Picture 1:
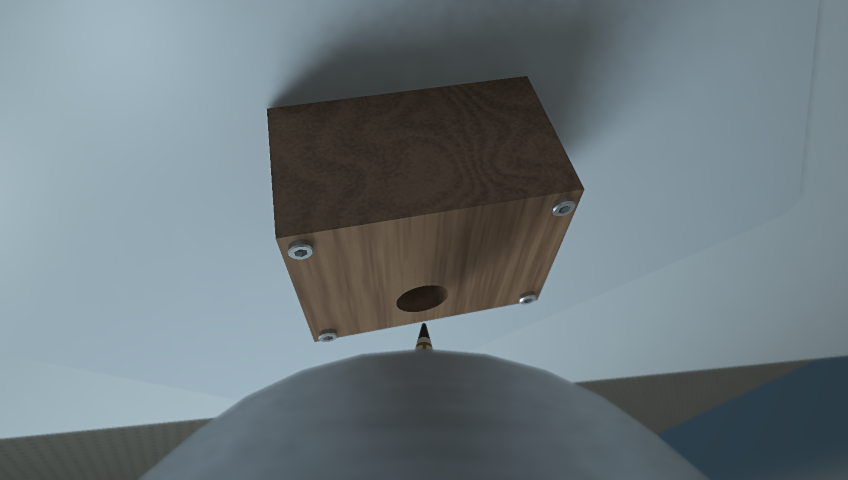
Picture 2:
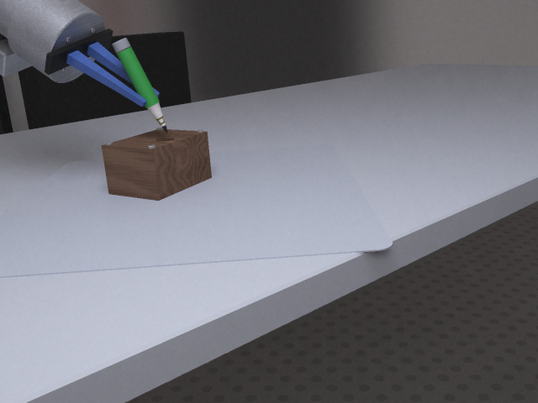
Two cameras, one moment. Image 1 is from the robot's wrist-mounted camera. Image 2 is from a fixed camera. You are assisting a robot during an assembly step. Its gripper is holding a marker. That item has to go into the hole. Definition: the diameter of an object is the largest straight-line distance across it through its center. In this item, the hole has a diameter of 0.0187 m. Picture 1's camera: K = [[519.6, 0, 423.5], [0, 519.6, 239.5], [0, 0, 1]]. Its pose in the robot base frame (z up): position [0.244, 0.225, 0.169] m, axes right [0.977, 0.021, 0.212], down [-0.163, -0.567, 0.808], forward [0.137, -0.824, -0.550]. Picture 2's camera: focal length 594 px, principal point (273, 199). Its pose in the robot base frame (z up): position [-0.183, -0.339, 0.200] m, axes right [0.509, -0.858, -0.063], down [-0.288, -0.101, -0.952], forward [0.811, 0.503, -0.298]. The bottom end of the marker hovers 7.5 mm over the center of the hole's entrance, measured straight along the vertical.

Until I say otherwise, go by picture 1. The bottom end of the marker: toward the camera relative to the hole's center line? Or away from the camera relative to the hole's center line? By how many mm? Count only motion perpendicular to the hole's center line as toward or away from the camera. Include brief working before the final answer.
Picture 1: leading end at (423, 324), hole at (422, 299)
Picture 2: leading end at (167, 132), hole at (165, 139)
Let g be the gap along the axis, d the offset away from picture 1's camera, and s the offset to the right in picture 1
s ≈ -1.5 mm
In picture 1 it looks 8.7 mm out along the axis: 0.89 g + 0.46 d = 8.7
In picture 2 it looks 2.7 mm across the axis (right is positive): 0.82 d + 0.57 s = 2.7
Solving: g = 7.5 mm, d = 4.3 mm
So: away, 4.3 mm
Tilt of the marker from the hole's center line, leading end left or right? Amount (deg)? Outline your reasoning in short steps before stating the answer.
Leading end at (423, 324)
10 mm back along its center line: (423, 347)
If it were straight, that would be at (430, 351)
The difference has a component of 5.1 px left
At about 2.98 px/mm, that's 5.1 / 2.98 = 1.7 mm
Its back end leans asin(1.7 / 10) = 10° that way, so its leading end points right
So: right, 10°
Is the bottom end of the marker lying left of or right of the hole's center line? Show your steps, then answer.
Leading end at (423, 324), hole at (422, 299)
Gap along the axis ≈ 7.5 mm
Pushed straight in, it lands at (419, 305)
Its miss has a component of 4.3 px left
Scale that way ≈ 2.83 px/mm
Offset = 4.3 / 2.83 = 1.5 mm
So: left
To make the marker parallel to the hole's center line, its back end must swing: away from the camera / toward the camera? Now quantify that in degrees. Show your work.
If it were straight, the marker would be seen about 66° from end-on
It's seen about 48° from end-on
Its back end leans 66 - 48 = 18° toward the camera, so its leading end points away from the camera
So: away, 18°
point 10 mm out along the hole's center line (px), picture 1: (428, 324)
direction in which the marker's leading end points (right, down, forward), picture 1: [0.00, -0.62, 0.78]
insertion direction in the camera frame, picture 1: [-0.21, -0.81, 0.55]
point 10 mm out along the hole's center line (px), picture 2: (164, 129)
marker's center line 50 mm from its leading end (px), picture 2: (143, 86)
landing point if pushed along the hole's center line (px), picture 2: (168, 139)
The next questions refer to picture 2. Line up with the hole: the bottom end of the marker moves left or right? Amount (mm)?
left, 2.7 mm
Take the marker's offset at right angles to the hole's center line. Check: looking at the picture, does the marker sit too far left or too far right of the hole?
Too far right
